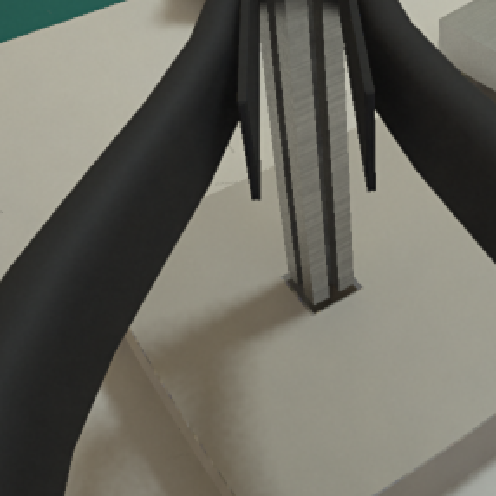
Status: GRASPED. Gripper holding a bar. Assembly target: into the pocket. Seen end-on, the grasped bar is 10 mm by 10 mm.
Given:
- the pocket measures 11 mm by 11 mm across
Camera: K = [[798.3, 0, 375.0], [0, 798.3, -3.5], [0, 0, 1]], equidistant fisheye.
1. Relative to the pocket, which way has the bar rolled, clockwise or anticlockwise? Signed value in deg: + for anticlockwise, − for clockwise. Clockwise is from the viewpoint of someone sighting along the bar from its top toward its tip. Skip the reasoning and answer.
0

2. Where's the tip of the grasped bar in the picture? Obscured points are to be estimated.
(321, 279)

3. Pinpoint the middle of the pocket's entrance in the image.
(321, 282)

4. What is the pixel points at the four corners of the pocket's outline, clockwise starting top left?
(286, 277), (328, 255), (357, 287), (313, 311)

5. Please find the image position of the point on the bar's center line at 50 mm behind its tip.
(305, 97)

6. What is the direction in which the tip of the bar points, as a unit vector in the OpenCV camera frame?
[0.01, 0.85, 0.52]

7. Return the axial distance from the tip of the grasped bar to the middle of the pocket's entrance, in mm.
1.1 mm

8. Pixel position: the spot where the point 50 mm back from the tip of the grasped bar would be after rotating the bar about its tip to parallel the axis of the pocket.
(305, 97)

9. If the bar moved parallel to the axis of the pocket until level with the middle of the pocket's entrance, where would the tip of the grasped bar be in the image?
(321, 282)

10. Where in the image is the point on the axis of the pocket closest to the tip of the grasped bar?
(321, 279)
